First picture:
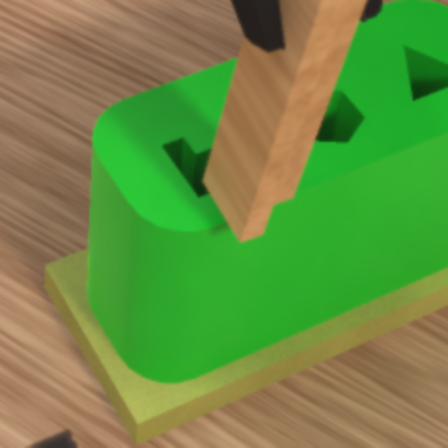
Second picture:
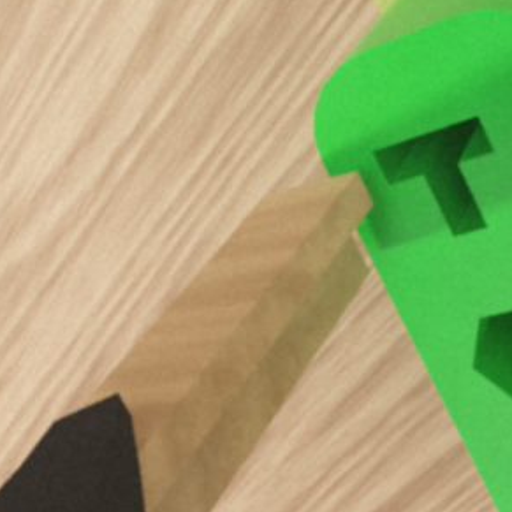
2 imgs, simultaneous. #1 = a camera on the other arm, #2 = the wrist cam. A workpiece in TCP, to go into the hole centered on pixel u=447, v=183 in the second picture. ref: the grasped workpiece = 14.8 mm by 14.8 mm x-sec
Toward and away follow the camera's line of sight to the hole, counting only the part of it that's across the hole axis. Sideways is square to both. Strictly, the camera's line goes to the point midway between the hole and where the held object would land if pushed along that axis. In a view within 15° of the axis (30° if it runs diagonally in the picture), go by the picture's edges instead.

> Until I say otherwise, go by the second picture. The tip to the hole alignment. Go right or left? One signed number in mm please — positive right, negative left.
10.0

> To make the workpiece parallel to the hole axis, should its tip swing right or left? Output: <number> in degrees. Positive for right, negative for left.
-3

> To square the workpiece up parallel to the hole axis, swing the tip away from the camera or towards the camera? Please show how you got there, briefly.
Tip at (334, 228)
50 mm back along its center line: (151, 472)
If it were straight, that would be at (187, 455)
The difference has a component of 36.6 px away from the camera
At about 6.81 px/mm, that's 36.6 / 6.81 = 5.4 mm
Its tail end leans asin(5.4 / 50) = 6° that way, so its tip points towards the camera
Answer: away

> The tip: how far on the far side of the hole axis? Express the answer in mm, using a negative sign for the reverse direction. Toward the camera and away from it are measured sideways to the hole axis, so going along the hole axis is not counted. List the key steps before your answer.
The second picture: tip at (334, 228), hole at (447, 183)
The first picture: tip at (253, 200), hole at (211, 158)
Let g be the gap along the axis, d the offset away from the second picture's camera, and s the offset to the right in the second picture
s ≈ -10.0 mm
In the second picture it looks 12.0 mm out along the axis: 0.47 g + 0.88 d + 0.06 s = 12.0
In the first picture it looks -6.9 mm out along the axis: 0.65 g - 0.19 d + 0.74 s = -6.9
Solving: g = 4.3 mm, d = 12.0 mm
Answer: 12.0

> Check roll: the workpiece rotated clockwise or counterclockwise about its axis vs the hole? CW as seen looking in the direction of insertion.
clockwise

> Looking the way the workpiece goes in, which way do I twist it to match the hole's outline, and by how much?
Counterclockwise, 2°
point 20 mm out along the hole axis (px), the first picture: (219, 92)
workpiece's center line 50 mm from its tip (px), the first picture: (308, 37)
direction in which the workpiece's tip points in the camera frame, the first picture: [-0.06, 0.68, 0.73]
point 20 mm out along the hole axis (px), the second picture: (410, 256)
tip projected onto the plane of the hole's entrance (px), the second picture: (343, 214)
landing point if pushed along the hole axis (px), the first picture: (251, 214)

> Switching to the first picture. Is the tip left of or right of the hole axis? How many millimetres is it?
right, 9.4 mm

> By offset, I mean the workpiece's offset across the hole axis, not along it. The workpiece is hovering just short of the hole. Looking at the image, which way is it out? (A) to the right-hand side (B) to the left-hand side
A
